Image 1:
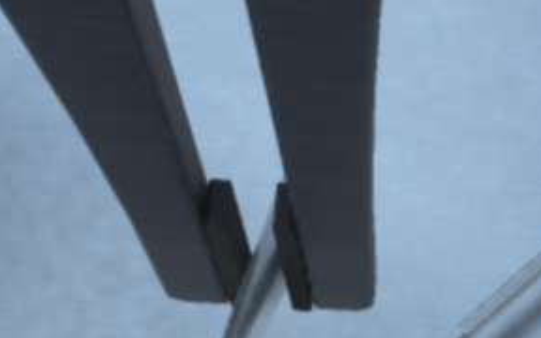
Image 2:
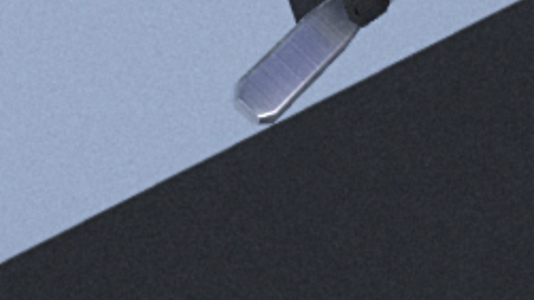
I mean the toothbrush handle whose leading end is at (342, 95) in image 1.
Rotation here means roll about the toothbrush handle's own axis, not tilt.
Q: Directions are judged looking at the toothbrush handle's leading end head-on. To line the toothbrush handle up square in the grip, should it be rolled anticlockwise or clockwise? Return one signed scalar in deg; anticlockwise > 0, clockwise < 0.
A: -10
